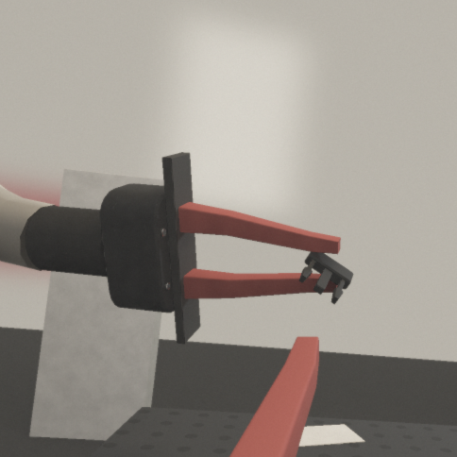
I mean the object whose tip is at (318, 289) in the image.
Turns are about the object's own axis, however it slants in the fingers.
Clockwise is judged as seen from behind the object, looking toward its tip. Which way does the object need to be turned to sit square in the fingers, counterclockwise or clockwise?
clockwise
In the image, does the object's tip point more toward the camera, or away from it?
toward
